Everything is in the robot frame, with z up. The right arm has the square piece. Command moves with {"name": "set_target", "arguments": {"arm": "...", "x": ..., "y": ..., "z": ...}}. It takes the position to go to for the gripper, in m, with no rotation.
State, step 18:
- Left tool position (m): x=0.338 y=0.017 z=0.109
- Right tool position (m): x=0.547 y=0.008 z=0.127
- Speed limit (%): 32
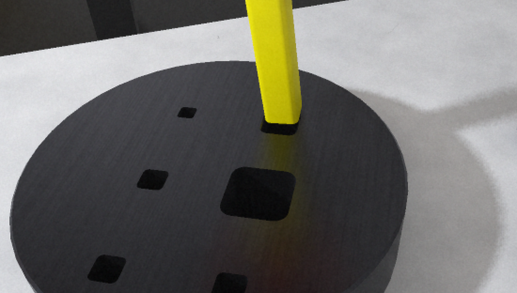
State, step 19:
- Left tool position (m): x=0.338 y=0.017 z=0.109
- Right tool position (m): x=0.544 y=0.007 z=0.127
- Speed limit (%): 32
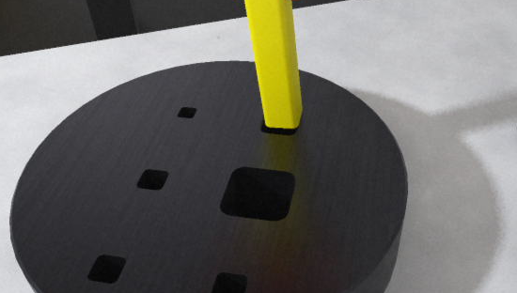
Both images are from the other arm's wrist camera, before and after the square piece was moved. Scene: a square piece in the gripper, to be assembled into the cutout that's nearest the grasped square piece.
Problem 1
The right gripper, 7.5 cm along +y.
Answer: {"name": "set_target", "arguments": {"arm": "right", "x": 0.544, "y": 0.082, "z": 0.127}}

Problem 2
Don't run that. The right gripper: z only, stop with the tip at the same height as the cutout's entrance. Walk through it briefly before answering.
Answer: Now at x=0.544 y=0.007 z=0.127
Move by x=0.000 y=0.000 z=-0.001
x: 0.544 + 0.000 = 0.544
y: 0.007 + 0.000 = 0.007
z: 0.127 - 0.001 = 0.126
Answer: {"name": "set_target", "arguments": {"arm": "right", "x": 0.544, "y": 0.007, "z": 0.126}}

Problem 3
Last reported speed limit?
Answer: 32%
